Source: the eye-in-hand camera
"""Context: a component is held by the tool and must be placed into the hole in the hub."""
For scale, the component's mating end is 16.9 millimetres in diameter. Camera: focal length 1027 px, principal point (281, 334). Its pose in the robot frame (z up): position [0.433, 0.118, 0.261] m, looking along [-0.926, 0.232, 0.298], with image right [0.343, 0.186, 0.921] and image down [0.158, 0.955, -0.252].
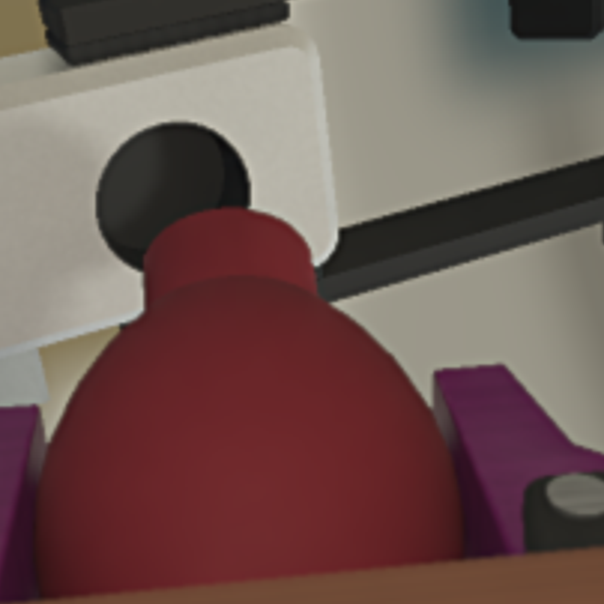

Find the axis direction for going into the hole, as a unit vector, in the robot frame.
[-0.97, -0.25, 0.01]
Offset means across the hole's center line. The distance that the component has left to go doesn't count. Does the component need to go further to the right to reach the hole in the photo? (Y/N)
N
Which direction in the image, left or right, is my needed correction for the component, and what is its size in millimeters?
Left, 1.4 mm
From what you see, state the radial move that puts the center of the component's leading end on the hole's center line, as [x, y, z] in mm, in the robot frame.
[0.6, -2.4, -1.1]
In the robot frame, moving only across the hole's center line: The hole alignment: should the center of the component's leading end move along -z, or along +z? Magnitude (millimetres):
1.1 mm -z
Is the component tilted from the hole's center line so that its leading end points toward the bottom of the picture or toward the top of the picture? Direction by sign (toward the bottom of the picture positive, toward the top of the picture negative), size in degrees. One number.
-32
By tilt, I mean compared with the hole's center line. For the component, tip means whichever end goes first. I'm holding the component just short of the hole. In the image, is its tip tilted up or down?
Up
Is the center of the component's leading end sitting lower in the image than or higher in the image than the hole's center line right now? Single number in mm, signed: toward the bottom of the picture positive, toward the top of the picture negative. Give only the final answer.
+2.3
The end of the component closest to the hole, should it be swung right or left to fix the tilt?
It should be swung left.
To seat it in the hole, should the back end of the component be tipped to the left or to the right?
right
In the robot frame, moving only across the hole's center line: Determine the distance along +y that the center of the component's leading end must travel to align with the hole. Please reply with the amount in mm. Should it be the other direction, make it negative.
-2.4
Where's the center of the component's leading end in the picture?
(227, 260)
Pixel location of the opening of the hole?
(175, 201)
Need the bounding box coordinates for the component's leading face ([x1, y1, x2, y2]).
[146, 208, 306, 307]
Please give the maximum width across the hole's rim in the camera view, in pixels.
156
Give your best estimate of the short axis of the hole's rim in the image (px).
145
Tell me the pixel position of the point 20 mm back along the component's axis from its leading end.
(242, 439)
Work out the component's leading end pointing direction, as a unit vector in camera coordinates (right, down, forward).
[-0.10, -0.83, 0.55]
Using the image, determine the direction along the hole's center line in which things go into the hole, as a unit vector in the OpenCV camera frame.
[-0.37, -0.39, 0.84]
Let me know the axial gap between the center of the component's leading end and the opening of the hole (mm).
13.4
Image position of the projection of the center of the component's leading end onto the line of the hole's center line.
(213, 240)
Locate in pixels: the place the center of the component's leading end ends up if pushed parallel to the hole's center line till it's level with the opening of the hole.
(188, 220)
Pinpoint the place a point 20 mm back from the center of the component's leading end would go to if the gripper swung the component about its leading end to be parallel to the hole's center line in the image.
(304, 340)
